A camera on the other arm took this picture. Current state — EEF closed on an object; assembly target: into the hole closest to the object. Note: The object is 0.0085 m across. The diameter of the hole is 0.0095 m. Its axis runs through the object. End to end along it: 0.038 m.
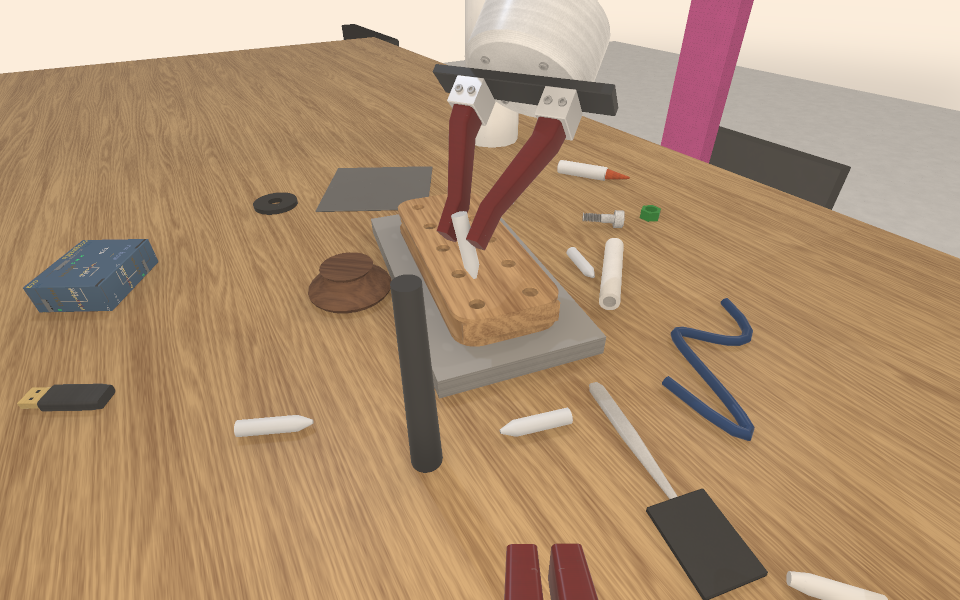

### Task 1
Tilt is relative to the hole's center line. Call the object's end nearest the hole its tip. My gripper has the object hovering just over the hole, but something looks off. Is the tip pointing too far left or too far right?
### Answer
Too far right.

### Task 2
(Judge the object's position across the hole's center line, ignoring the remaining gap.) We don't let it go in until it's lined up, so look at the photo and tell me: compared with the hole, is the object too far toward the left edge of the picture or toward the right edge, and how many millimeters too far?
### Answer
Toward the left edge, 1 mm

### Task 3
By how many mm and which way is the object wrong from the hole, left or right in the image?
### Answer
1 mm left

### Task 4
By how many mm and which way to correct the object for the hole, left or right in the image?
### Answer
1 mm right

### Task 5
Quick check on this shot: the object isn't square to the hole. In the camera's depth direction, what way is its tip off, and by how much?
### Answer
Toward the camera, 7.9°

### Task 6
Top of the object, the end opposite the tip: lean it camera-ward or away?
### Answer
Camera-ward

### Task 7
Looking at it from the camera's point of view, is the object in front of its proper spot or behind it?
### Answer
front
